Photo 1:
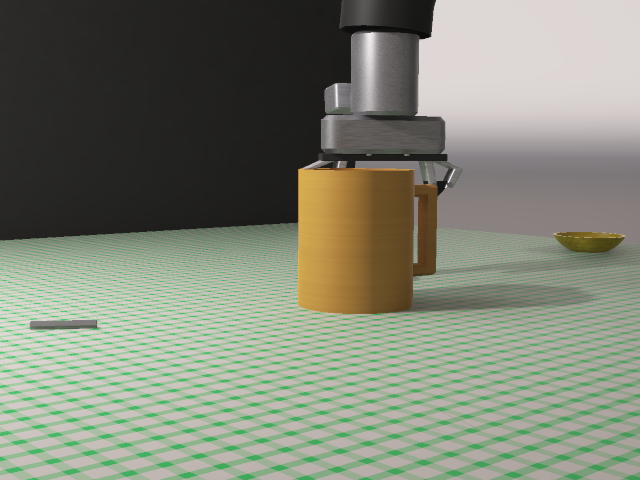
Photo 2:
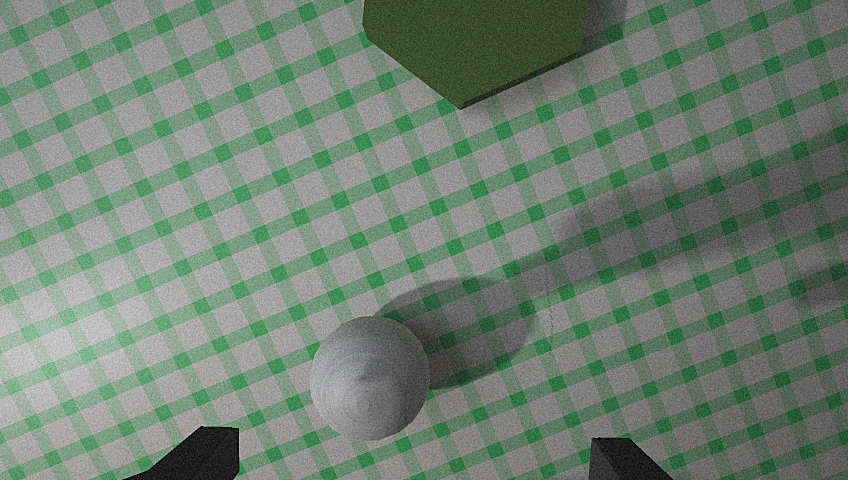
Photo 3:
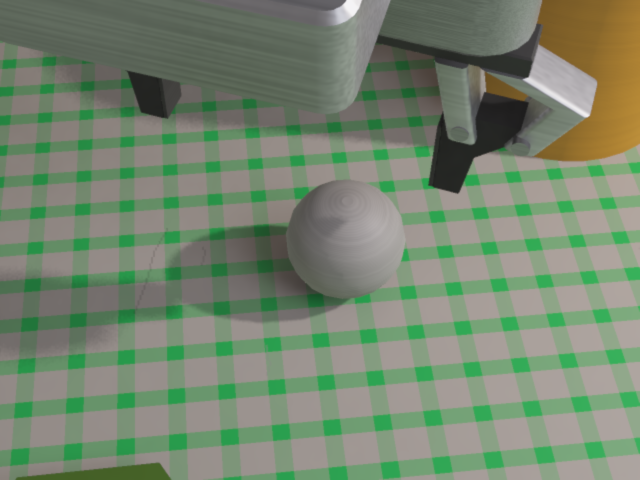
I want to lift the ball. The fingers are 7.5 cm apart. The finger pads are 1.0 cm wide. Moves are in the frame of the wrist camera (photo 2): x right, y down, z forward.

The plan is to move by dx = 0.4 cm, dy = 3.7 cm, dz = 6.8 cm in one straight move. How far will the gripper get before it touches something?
About 7.2 cm

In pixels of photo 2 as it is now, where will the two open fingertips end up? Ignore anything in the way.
(328, 459) and (529, 465)

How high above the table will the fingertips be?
-0.6 cm

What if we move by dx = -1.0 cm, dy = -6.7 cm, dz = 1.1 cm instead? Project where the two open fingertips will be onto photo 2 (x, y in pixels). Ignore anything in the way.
(215, 145) and (528, 154)
